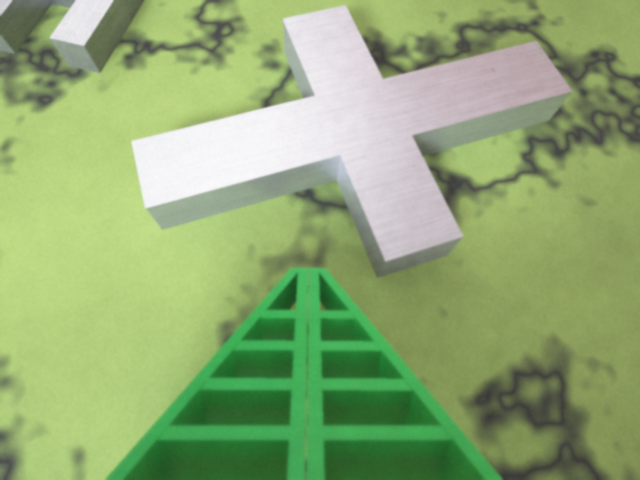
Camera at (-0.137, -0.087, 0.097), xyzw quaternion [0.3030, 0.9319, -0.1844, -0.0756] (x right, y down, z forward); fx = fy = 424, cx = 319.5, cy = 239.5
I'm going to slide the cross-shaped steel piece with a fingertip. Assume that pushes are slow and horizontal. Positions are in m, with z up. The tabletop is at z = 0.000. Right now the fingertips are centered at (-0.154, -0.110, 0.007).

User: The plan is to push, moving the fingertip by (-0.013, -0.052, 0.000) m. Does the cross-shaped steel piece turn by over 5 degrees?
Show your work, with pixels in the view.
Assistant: The push goes from (308, 281) to (232, 101).
In the view, it goes mostly up.
The center of mass is at (359, 130). Projected to the push's height, it's at (360, 126).
The push's line passes left of the center of mass.
Pushing up, left of the center of mass, turns it clockwise.
Answer: Yes
